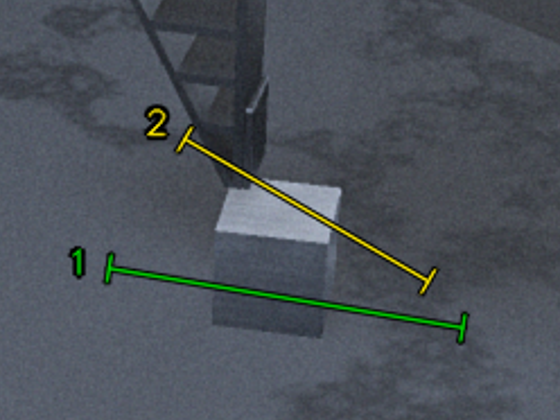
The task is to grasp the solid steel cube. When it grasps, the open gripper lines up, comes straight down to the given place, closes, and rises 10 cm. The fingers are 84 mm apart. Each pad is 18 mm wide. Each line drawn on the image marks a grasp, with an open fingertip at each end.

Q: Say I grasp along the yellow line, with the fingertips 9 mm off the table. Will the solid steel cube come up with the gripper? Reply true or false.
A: false
